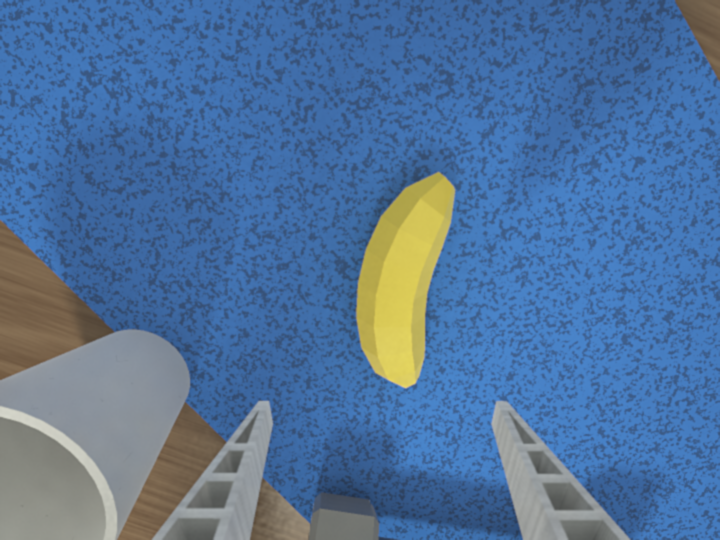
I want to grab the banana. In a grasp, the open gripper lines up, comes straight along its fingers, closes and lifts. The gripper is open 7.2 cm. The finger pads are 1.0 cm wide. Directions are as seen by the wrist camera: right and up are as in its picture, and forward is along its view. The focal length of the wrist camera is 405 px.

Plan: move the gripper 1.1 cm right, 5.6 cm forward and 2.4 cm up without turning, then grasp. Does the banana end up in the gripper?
Yes.
